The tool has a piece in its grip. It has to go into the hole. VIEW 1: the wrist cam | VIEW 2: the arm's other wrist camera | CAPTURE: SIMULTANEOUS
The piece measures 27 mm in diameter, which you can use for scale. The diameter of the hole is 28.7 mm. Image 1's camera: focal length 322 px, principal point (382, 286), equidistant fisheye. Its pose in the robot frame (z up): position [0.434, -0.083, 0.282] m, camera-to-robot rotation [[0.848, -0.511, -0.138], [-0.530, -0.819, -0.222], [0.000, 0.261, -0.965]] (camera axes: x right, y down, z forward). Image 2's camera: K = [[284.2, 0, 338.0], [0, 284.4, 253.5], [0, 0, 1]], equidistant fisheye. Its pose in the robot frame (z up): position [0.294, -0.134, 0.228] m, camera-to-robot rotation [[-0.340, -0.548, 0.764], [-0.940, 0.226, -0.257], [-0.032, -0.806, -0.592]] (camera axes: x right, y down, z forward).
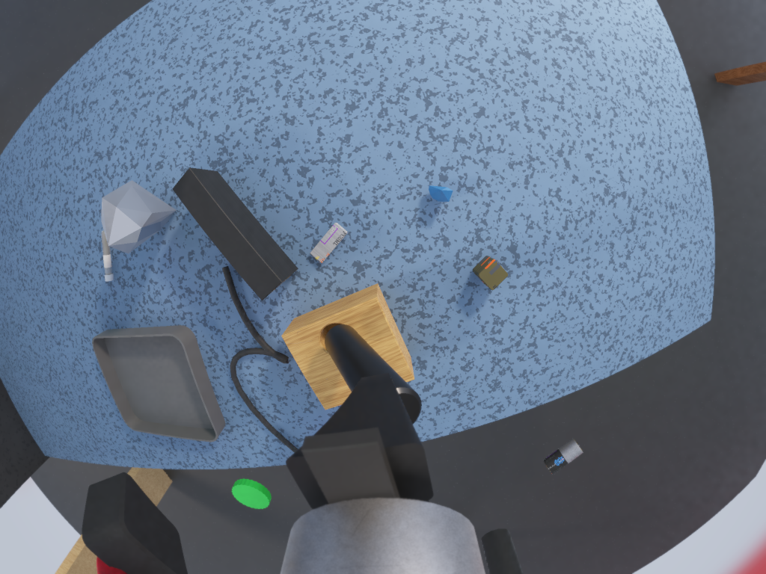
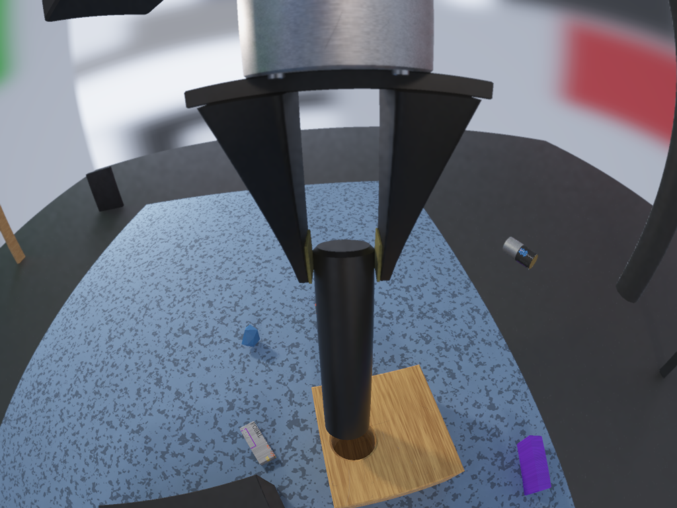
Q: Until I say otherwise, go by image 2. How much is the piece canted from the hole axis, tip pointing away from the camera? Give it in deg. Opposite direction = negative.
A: -21
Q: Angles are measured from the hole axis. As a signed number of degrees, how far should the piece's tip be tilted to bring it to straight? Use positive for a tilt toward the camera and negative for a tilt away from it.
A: -21°
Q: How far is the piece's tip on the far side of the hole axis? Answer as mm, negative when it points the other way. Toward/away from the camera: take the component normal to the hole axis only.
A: 5.9
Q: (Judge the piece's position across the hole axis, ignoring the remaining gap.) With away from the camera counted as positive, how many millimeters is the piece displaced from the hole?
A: 5.9 mm
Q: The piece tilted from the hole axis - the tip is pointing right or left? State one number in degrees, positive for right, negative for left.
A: 1
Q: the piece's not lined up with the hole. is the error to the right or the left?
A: to the left
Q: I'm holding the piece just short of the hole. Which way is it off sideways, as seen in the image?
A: Left.
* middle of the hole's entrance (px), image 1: (337, 340)
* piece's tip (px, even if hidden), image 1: (341, 340)
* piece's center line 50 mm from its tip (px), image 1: (359, 365)
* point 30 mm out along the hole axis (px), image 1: (331, 356)
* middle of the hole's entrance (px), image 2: (353, 439)
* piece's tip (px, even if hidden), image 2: (347, 425)
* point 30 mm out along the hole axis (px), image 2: (354, 424)
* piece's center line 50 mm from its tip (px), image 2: (346, 362)
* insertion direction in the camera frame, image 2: [0.03, 0.81, 0.59]
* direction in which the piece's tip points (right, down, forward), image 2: [0.03, 0.97, 0.26]
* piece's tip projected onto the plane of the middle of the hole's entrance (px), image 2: (347, 430)
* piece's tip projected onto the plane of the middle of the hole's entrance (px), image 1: (342, 334)
